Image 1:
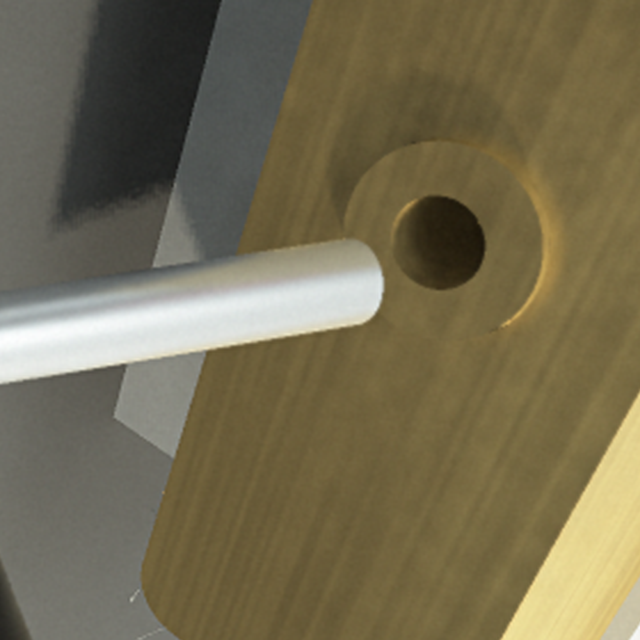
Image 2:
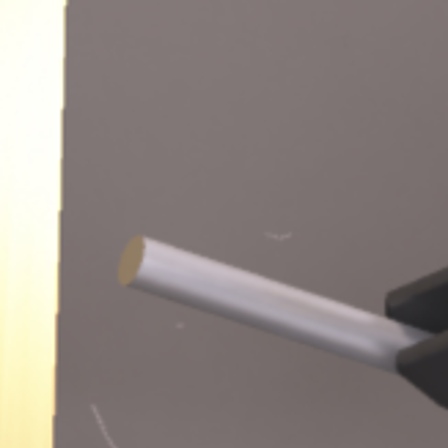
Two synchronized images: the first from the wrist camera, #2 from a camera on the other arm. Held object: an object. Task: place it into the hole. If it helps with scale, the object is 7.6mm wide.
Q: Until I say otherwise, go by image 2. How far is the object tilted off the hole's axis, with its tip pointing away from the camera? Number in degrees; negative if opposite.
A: -14

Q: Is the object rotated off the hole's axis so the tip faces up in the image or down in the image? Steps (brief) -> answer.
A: Tip at [131, 260]
30 mm back along its center line: [312, 320]
If it were straight, that would be at [343, 287]
The difference has a component of 36.9 px down in the image
At about 6.83 px/mm, that's 36.9 / 6.83 = 5.4 mm
Its back end leans asin(5.4 / 30) = 10° that way, so its tip points up in the image
Final answer: up

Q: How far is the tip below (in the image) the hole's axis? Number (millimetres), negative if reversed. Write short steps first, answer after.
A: Tip at [131, 260], hole at [42, 250]
Gap along the axis ≈ 12.8 mm
Pushed straight in, it lands at [42, 248]
Its miss has a component of 1.7 px up in the image
Scale that way ≈ 6.85 px/mm
Offset = 1.7 / 6.85 = 0.2 mm
Final answer: -0.2

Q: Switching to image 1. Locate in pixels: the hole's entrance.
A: [436, 243]

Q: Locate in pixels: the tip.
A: [351, 281]

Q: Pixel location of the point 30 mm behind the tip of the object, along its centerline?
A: [39, 331]

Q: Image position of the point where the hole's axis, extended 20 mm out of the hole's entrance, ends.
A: [295, 301]

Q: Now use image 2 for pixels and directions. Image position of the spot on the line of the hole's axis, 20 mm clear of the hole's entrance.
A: [181, 268]

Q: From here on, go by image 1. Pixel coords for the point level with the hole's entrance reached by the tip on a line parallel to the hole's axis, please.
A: [439, 245]

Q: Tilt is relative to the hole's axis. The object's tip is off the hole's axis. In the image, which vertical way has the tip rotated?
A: Down

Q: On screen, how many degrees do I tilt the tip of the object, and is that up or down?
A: 12°, up

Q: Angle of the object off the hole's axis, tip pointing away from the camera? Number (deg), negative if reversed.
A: -13
